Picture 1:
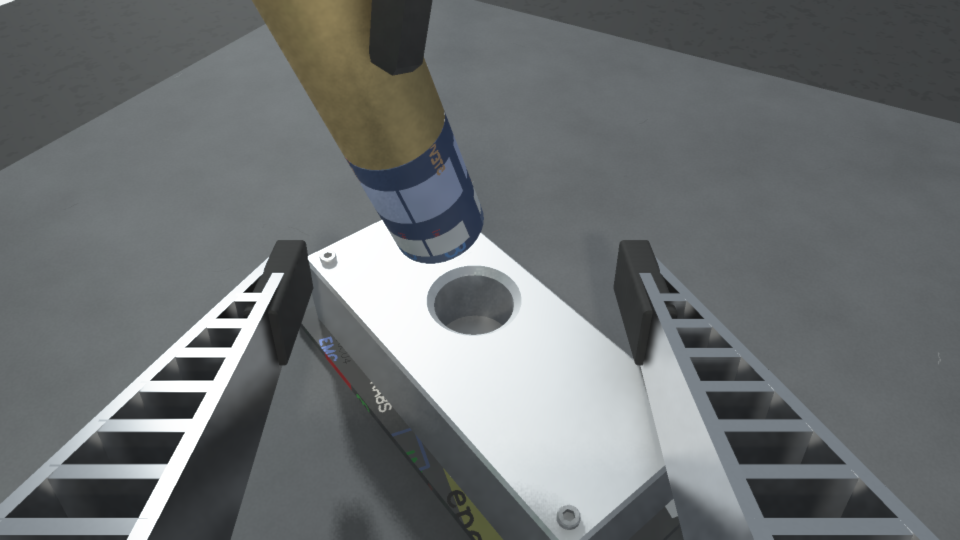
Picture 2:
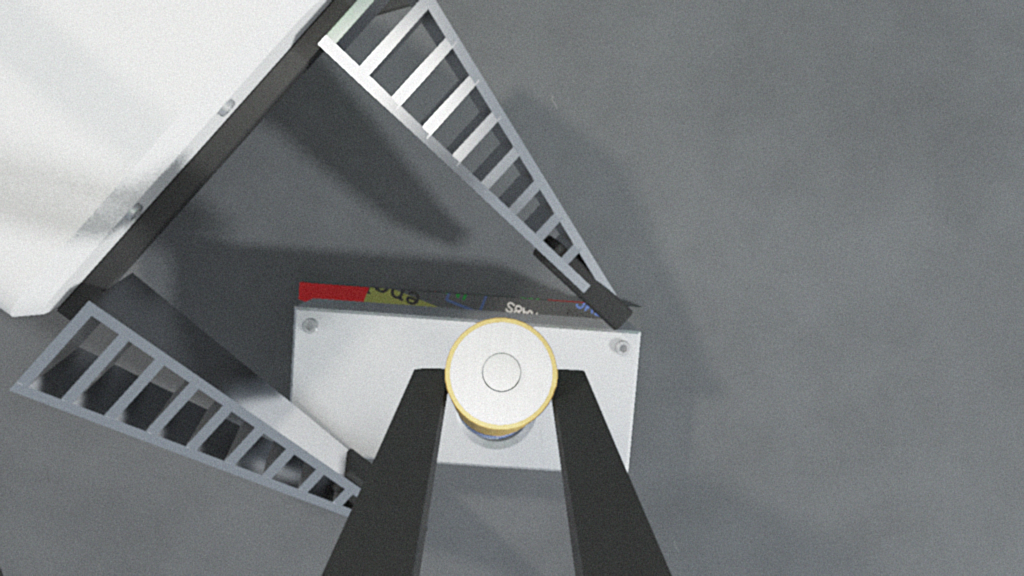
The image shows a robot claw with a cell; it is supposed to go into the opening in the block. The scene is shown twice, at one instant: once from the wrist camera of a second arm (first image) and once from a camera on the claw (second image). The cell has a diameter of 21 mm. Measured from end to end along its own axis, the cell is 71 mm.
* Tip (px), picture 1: (439, 226)
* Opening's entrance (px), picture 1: (473, 298)
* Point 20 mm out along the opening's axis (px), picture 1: (473, 245)
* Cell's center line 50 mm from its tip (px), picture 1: (355, 51)
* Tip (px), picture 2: (493, 400)
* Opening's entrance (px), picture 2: (496, 410)
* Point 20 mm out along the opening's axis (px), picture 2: (497, 426)
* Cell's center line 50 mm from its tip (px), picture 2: (498, 383)
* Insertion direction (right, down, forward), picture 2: [-0.03, -0.09, 1.00]
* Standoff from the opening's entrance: 33.7 mm
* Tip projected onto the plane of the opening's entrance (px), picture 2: (493, 375)
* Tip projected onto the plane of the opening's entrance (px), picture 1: (445, 322)

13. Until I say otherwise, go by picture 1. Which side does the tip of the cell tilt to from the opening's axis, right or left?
Right

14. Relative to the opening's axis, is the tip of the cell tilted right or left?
Right

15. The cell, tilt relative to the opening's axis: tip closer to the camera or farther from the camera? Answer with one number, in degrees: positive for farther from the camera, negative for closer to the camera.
11

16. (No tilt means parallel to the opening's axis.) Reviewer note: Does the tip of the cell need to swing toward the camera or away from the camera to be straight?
The tip needs to swing 11° toward the camera.

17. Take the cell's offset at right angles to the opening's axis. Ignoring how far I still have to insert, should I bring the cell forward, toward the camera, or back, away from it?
I should bring it back.

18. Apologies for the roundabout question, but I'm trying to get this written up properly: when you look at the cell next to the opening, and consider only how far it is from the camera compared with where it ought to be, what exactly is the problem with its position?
It's too close to the camera
